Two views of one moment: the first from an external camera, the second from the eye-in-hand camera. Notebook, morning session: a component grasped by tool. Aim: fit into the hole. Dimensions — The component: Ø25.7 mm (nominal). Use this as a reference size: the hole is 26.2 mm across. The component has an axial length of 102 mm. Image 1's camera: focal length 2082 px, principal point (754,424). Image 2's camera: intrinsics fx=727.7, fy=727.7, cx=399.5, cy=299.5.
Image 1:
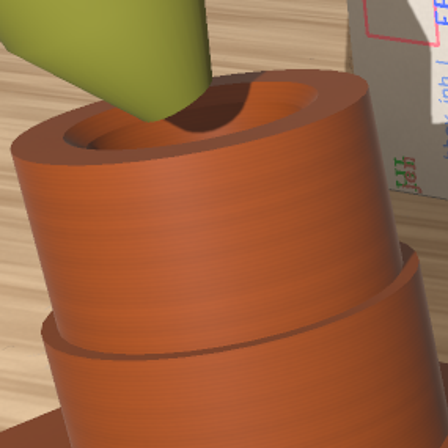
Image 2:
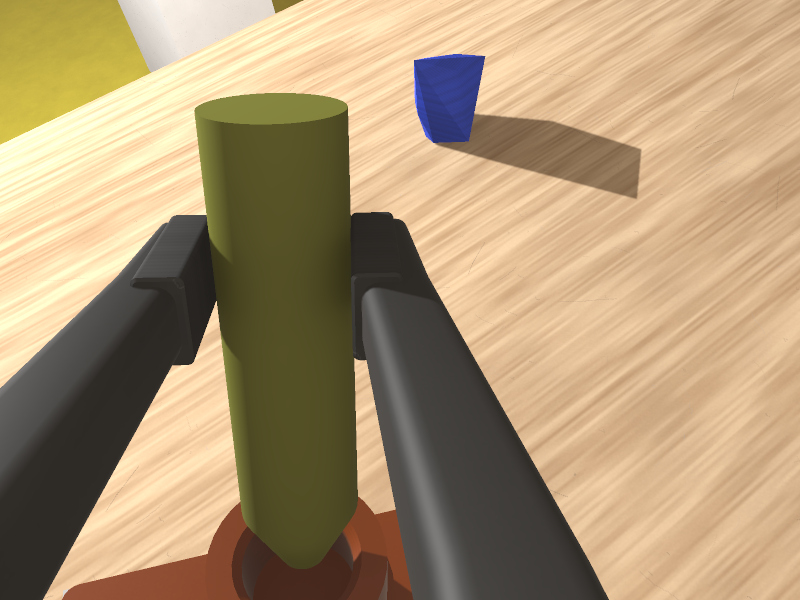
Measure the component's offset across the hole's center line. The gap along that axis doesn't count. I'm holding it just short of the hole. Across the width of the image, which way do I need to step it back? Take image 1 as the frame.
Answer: To the right.

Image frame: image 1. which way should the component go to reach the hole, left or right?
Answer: right

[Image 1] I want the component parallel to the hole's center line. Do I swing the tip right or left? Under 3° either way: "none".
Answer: left

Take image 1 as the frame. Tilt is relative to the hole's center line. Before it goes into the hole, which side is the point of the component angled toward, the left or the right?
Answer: It's angled toward the right.

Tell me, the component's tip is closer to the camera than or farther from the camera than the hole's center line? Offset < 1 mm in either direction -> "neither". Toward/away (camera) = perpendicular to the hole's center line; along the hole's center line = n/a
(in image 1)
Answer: farther

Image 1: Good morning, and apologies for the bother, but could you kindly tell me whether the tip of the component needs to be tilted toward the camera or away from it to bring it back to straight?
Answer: Toward

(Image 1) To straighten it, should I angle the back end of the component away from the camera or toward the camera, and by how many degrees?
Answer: Away from the camera, 8 degrees

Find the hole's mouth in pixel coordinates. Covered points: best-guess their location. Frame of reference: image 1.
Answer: (192,114)

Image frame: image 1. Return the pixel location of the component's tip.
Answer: (177,97)

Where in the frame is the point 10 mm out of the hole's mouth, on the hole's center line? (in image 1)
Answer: (173,31)

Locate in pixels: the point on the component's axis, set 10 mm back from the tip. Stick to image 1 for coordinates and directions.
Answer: (128,27)

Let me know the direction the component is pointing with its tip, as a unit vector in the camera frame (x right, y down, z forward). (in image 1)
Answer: [0.42, 0.73, 0.54]

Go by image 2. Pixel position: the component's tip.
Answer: (303,552)

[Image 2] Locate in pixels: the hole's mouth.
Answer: (297,559)

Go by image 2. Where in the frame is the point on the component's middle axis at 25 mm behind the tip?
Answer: (297,467)

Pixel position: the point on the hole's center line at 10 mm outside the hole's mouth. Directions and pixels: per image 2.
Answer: (292,541)

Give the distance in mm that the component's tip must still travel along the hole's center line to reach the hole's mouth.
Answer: 2.0 mm

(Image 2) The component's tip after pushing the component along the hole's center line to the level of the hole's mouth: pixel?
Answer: (304,556)

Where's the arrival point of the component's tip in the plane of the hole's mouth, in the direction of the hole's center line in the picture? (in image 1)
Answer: (180,113)
